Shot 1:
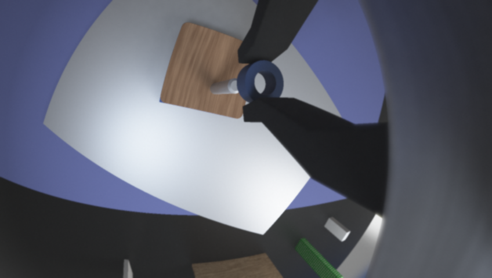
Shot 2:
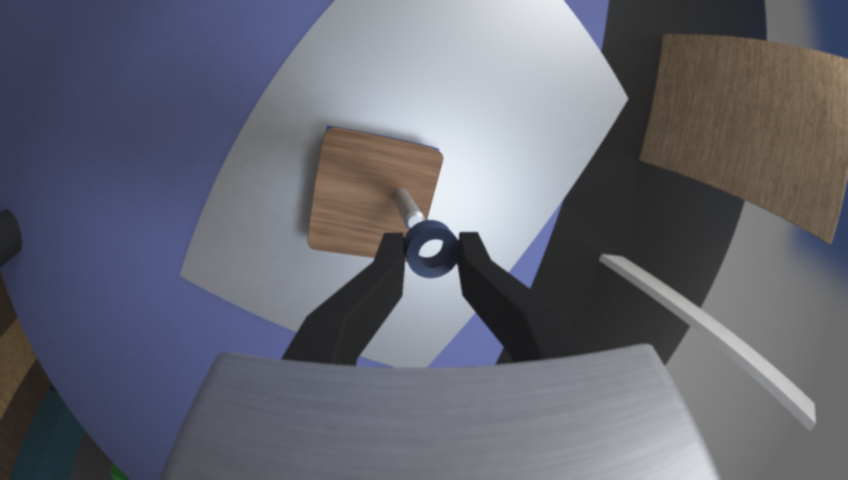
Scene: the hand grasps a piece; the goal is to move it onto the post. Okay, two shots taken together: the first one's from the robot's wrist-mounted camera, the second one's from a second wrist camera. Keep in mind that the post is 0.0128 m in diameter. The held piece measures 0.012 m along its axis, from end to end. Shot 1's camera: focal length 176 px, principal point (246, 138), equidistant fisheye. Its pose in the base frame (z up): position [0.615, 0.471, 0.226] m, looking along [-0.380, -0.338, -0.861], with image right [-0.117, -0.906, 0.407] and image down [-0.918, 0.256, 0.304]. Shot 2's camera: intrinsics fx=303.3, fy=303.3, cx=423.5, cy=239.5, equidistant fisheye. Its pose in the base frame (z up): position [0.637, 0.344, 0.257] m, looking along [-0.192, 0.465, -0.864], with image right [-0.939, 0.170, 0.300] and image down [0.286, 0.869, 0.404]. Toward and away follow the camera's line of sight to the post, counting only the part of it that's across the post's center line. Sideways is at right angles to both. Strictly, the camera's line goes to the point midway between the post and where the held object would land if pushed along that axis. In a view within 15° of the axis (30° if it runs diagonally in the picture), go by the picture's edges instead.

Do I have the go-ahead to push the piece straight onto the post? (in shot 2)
Yes. It's lined up and straight, so guide it straight on.
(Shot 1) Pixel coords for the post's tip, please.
(235, 85)
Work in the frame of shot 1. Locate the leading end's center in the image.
(255, 83)
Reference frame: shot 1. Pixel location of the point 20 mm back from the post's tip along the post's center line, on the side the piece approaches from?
(246, 84)
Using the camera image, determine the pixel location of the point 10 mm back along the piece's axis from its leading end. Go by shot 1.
(263, 82)
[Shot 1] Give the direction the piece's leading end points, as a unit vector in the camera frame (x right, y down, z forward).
[-0.44, -0.22, 0.87]
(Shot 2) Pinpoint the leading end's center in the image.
(428, 243)
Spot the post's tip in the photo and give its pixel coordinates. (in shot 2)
(415, 222)
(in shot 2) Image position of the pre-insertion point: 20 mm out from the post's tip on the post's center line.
(422, 234)
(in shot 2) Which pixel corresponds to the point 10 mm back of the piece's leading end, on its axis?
(433, 252)
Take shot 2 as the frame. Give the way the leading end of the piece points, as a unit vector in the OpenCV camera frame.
[-0.22, -0.38, 0.90]
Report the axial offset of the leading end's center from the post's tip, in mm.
32.9 mm
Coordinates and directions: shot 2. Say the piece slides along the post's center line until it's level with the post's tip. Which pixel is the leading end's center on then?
(415, 222)
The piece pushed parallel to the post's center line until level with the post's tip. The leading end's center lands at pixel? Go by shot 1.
(236, 85)
